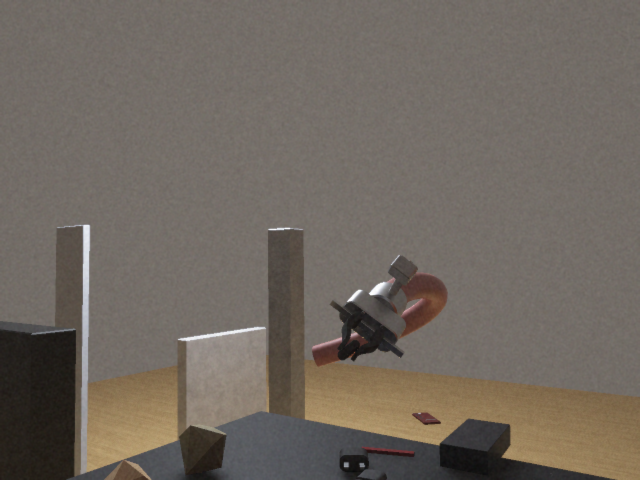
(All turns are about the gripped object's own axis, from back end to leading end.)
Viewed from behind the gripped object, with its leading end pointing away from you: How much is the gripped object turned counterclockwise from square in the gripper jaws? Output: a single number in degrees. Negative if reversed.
15
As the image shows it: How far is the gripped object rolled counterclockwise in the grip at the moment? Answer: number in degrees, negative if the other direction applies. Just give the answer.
-15
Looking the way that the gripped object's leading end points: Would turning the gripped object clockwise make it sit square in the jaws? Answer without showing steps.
Yes
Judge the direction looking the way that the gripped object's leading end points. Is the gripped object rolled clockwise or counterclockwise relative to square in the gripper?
Counterclockwise
